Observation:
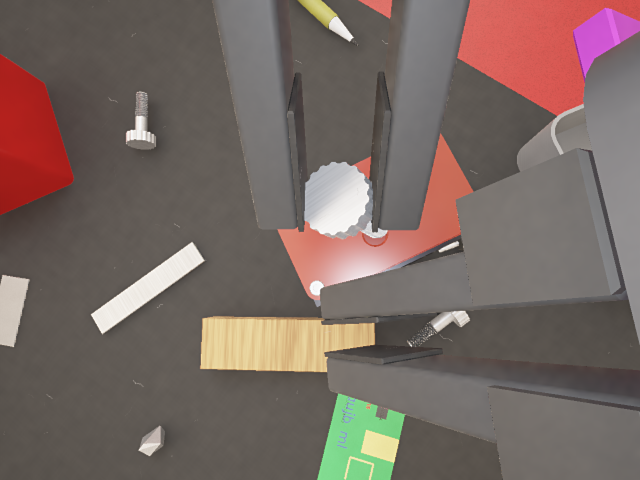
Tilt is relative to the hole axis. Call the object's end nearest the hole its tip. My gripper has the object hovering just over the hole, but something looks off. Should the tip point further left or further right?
Further left.
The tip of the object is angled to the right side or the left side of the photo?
It is angled to the right side.
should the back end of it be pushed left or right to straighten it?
right
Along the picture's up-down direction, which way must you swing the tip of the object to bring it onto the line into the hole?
Upward
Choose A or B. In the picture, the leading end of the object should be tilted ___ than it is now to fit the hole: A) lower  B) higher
B
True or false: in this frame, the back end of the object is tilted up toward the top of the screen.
True
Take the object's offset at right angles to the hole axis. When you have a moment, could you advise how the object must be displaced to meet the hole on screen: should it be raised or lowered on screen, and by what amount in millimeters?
Lowered, 0.8 mm
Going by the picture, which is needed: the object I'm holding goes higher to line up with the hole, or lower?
lower
